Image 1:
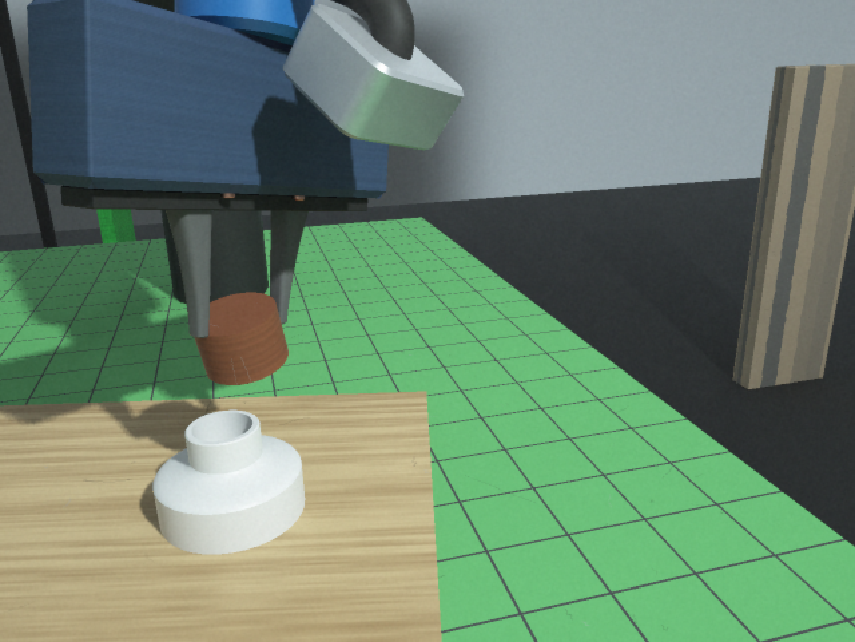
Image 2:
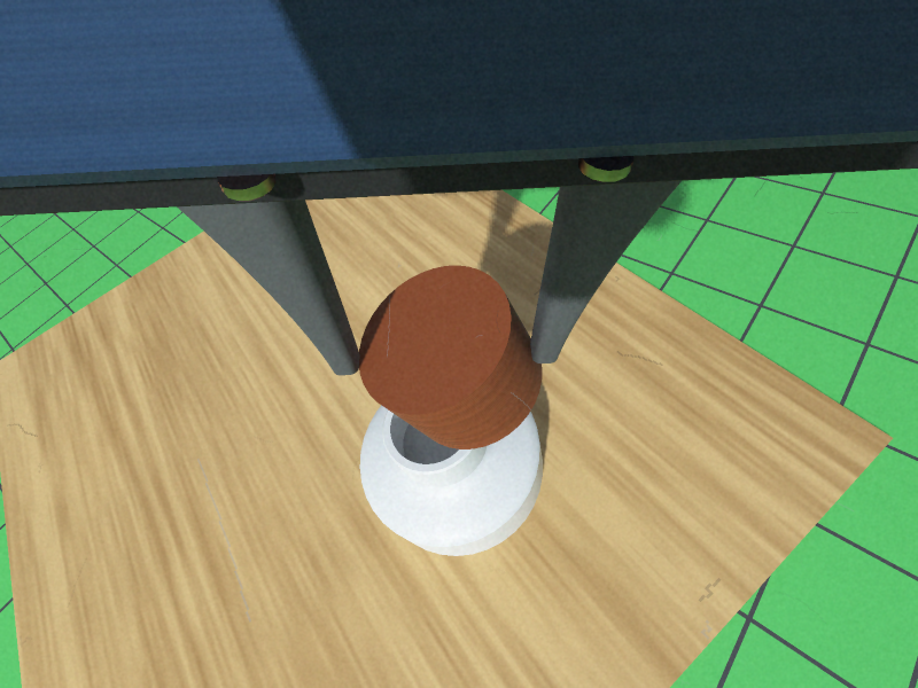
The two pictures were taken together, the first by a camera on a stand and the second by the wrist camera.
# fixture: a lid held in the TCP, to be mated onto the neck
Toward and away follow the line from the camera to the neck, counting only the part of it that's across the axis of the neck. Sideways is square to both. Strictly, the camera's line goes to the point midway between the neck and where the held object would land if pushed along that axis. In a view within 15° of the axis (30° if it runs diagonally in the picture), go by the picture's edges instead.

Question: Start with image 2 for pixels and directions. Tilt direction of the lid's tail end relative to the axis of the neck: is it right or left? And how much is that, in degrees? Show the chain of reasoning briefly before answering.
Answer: Leading end at x=473, y=380
20 mm back along its center line: x=434, y=338
If it were straight, that would be at x=454, y=332
The difference has a component of 20.5 px left
At about 5.19 px/mm, that's 20.5 / 5.19 = 3.9 mm
Its tail end leans asin(3.9 / 20) = 11° that way, so its leading end points right
Answer: 11° left
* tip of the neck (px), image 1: x=222, y=426
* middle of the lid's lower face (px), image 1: x=247, y=361
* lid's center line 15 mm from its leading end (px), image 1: x=238, y=328
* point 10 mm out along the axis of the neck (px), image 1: x=219, y=403
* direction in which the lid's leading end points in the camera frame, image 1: [0.12, 0.85, 0.51]
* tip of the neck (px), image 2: x=430, y=422
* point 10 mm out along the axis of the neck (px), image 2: x=420, y=407
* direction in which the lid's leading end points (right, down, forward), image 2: [0.40, 0.47, 0.79]
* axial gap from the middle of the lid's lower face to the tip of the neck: 21.5 mm
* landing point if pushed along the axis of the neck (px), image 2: x=487, y=417
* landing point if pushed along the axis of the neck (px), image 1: x=253, y=410

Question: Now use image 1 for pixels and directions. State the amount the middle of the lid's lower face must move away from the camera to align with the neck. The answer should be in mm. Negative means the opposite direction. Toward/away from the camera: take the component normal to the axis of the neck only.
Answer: -9.4

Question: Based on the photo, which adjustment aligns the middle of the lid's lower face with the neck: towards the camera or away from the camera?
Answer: towards
